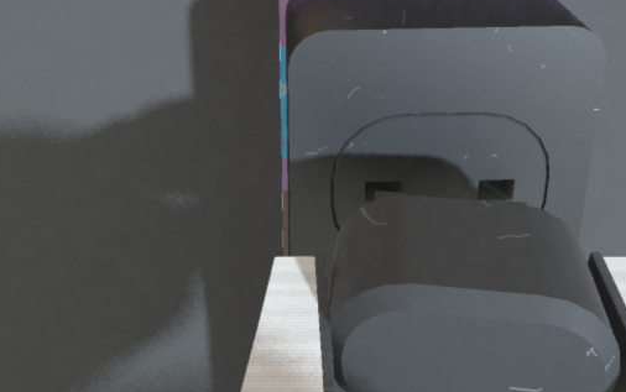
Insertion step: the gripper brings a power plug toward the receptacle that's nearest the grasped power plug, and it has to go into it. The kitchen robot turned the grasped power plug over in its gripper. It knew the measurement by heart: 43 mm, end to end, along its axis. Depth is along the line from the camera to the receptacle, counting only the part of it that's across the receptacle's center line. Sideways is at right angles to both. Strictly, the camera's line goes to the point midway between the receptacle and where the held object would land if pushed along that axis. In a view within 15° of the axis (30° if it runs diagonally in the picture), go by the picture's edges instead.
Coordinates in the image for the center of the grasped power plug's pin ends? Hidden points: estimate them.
[448, 203]
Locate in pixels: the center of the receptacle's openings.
[439, 190]
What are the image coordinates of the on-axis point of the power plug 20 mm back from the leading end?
[457, 270]
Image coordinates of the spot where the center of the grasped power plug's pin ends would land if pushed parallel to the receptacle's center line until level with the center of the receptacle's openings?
[446, 197]
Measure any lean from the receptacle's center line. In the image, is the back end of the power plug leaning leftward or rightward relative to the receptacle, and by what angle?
Leftward, 8°
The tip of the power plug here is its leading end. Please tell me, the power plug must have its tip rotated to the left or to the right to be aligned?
To the left.
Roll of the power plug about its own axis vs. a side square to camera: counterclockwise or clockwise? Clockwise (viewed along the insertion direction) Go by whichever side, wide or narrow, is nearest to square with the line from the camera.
clockwise
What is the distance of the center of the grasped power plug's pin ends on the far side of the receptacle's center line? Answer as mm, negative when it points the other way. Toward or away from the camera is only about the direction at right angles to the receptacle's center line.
2.0
